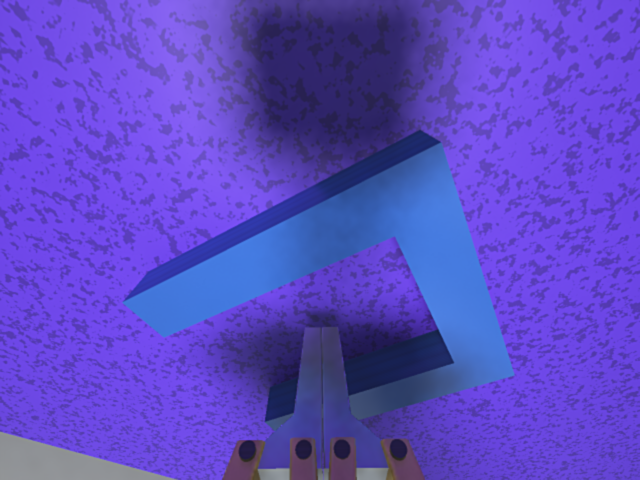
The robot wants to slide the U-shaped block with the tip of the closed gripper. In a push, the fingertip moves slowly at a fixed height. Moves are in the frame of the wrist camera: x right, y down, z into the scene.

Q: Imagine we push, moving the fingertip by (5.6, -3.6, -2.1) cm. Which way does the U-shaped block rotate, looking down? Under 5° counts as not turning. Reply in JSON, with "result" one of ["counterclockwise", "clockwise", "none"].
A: {"result": "none"}
